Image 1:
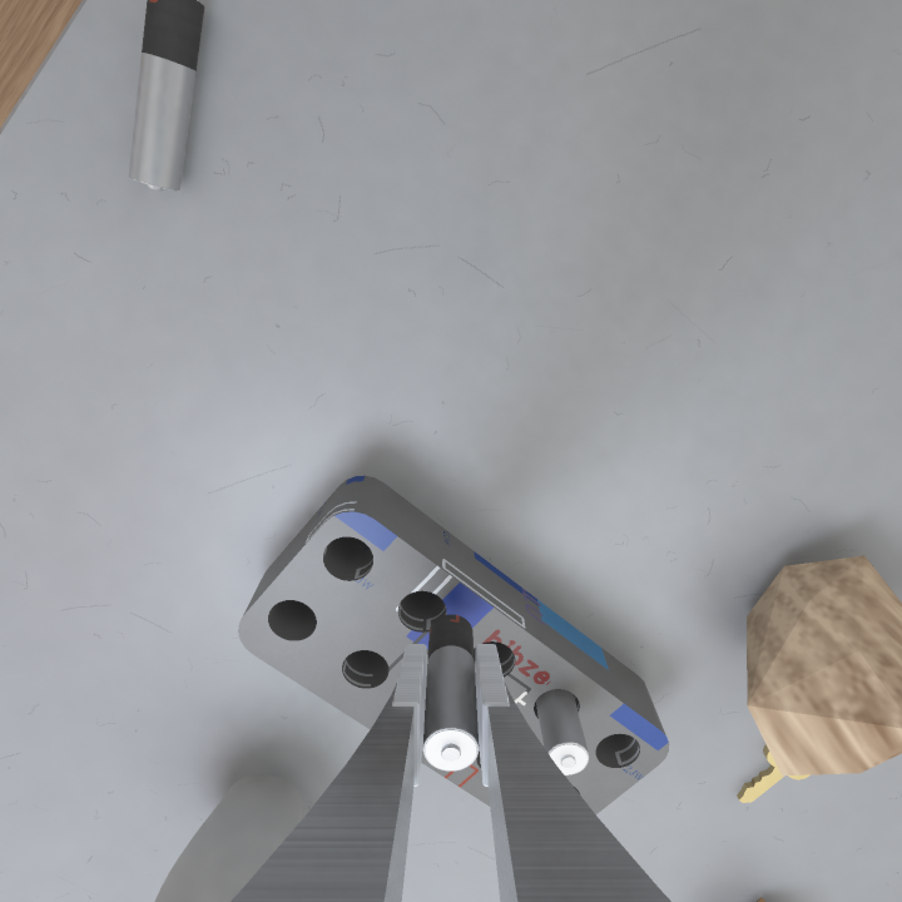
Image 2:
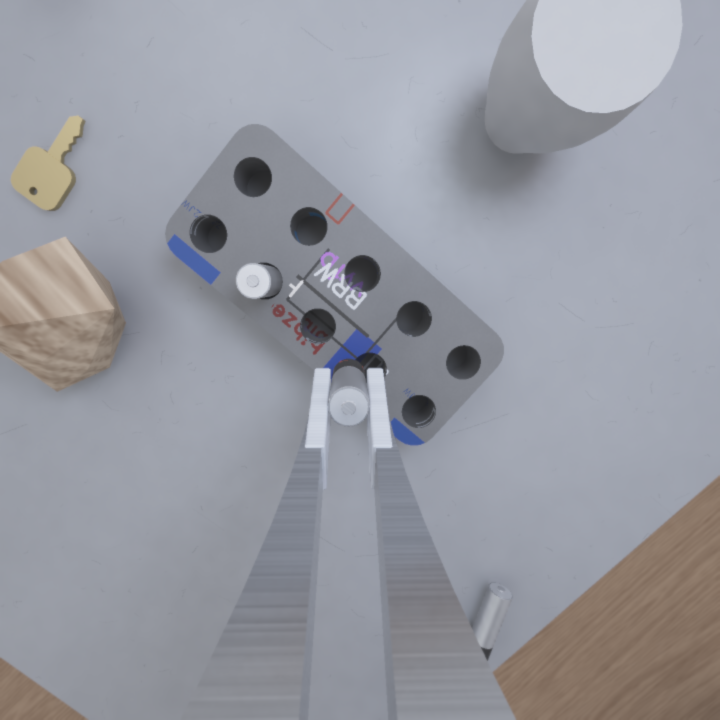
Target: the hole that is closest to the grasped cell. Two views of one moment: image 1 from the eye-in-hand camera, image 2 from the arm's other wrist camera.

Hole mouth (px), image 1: x=422, y=611
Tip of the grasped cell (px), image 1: x=451, y=632
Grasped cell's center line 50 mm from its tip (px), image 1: x=450, y=750
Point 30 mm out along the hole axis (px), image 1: x=418, y=670
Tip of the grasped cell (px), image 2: x=348, y=373
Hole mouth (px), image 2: x=369, y=369
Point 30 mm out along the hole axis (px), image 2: x=372, y=384
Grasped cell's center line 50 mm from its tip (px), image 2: x=348, y=407
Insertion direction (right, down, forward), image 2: [-0.02, -0.17, 0.98]
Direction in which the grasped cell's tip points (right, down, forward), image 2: [-0.03, -0.19, 0.98]
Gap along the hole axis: 10.9 mm
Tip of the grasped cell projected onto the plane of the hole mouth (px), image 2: x=348, y=369
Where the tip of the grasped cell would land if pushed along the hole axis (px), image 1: x=451, y=612

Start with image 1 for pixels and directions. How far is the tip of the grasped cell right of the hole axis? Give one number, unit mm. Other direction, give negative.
9.8

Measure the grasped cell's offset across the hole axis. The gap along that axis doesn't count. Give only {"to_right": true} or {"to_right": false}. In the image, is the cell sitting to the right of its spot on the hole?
{"to_right": true}
